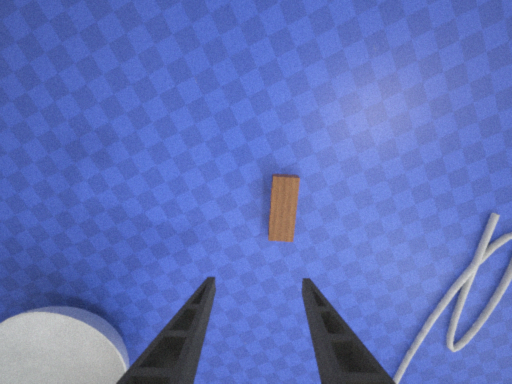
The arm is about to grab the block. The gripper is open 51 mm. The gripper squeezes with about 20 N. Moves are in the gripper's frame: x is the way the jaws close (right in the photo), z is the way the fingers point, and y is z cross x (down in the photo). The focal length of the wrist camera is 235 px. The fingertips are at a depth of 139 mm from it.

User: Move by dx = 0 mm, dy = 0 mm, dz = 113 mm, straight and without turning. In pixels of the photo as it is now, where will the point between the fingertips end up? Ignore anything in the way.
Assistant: [259, 215]

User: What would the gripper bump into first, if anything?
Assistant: Nothing

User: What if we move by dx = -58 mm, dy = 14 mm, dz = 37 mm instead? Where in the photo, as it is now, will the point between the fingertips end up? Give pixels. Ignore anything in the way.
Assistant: [182, 267]

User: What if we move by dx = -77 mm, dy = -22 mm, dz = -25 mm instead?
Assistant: [93, 276]

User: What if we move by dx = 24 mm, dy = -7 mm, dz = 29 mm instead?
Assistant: [293, 249]

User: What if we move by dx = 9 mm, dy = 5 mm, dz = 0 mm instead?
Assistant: [273, 292]

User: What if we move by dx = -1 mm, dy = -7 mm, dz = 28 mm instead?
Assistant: [257, 250]

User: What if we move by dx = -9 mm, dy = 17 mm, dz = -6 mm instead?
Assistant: [243, 316]

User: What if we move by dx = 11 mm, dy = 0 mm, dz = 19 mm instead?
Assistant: [275, 266]

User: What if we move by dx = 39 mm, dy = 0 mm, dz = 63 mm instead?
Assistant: [305, 237]
